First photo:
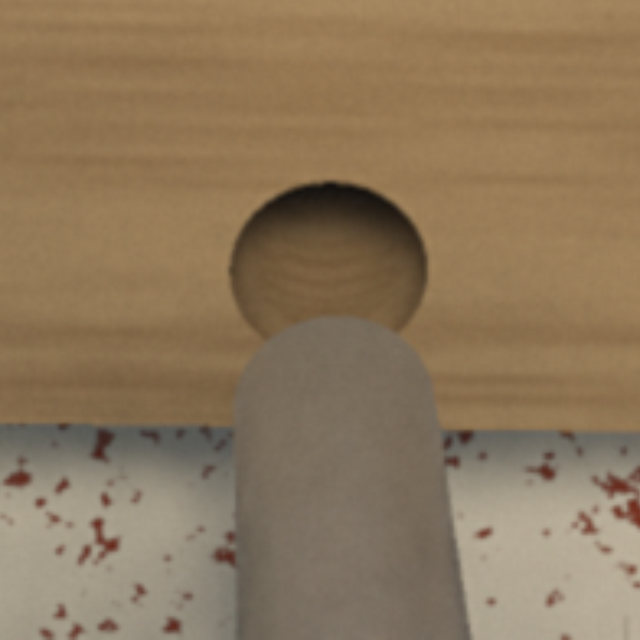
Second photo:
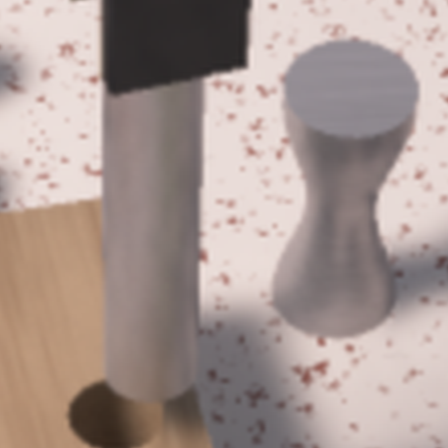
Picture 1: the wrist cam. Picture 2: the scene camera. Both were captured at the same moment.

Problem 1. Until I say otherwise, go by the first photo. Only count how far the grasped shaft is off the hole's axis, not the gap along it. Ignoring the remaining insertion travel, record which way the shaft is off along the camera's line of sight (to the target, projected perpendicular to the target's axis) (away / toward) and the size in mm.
Away, 6.4 mm
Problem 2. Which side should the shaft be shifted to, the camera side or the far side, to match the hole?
The camera side, 6.4 mm.
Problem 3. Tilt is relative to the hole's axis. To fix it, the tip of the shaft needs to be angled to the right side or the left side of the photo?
It needs to be angled to the right side.
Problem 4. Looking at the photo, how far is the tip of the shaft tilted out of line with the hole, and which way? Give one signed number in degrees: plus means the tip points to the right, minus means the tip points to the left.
-2°
